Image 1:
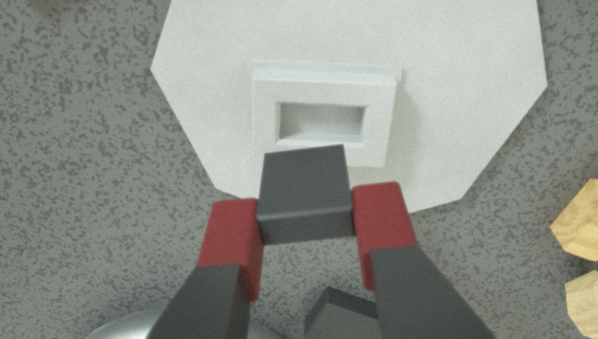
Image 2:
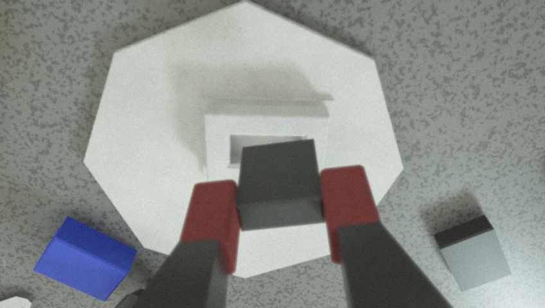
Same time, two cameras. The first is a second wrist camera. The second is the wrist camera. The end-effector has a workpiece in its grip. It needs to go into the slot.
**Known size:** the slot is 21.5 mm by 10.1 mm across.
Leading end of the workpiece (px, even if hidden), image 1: (305, 160)
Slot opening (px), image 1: (321, 125)
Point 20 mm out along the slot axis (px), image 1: (322, 166)
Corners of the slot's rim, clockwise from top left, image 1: (279, 105), (366, 109), (361, 144), (279, 141)
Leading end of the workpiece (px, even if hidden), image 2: (279, 153)
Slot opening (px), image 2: (265, 152)
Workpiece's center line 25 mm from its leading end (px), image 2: (280, 212)
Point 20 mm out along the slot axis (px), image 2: (266, 193)
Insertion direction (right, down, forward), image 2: [-0.01, -0.51, 0.86]
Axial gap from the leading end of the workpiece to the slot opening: 0.9 cm
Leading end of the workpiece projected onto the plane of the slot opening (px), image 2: (279, 136)
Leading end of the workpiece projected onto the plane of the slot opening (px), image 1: (306, 142)
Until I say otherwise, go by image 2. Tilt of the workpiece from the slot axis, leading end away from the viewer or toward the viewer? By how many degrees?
0°
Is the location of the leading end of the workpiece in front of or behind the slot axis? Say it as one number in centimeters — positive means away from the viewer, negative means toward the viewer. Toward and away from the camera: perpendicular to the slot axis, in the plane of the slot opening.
-0.5
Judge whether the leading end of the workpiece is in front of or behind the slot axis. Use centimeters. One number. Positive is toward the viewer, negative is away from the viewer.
0.5
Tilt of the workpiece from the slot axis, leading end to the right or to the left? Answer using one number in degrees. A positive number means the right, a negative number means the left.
1
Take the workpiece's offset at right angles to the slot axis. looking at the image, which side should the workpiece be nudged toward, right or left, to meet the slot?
left
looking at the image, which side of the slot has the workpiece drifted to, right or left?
right
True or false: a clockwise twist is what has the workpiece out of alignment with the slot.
False
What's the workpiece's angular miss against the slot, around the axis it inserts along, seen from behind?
10 degrees counterclockwise
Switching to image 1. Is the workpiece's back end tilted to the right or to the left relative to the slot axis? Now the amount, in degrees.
Right, 1°
